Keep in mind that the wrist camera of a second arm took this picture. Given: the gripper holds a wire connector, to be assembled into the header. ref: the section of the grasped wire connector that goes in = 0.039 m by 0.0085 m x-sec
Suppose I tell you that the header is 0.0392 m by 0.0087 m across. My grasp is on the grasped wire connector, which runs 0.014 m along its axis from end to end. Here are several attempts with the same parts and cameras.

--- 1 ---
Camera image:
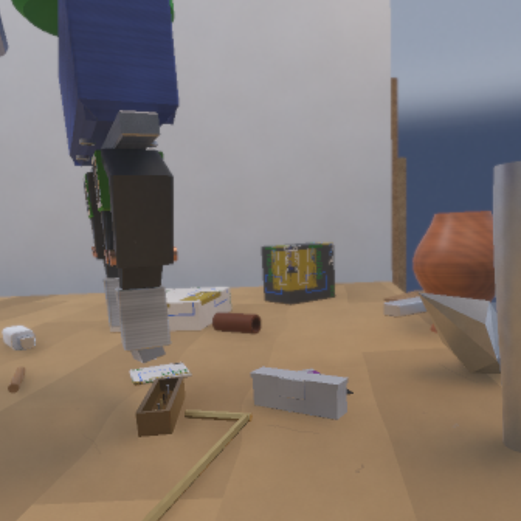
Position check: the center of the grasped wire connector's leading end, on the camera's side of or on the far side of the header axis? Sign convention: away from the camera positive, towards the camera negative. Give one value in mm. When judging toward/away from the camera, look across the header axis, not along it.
1

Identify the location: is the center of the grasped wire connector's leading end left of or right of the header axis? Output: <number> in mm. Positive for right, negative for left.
-3

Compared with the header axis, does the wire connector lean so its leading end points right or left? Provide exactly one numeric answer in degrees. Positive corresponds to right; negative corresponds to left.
16

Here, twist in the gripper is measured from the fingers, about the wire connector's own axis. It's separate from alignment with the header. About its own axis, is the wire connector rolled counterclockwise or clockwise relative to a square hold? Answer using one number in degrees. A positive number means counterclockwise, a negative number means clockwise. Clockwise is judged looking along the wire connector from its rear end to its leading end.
1

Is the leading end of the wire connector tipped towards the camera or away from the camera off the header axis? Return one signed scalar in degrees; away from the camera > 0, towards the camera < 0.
-9
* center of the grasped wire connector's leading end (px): (148,357)
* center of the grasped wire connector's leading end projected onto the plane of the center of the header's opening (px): (152,393)
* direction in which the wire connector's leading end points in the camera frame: [0.35, 0.93, 0.15]

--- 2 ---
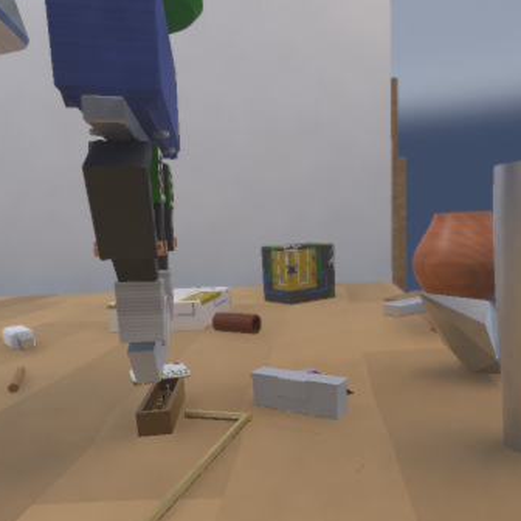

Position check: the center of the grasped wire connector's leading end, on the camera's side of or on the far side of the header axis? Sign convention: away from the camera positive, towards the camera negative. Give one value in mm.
-2

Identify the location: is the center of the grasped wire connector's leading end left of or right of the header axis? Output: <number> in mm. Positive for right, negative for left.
0

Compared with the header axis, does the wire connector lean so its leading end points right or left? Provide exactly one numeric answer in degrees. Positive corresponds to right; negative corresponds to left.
5

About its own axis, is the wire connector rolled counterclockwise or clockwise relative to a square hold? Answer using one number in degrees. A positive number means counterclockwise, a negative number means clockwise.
-6

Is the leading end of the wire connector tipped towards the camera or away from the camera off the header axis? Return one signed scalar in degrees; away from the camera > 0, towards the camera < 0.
20
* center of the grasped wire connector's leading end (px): (156,352)
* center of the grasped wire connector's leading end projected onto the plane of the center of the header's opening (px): (160,394)
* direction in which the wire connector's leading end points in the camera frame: [0.03, 0.84, 0.54]
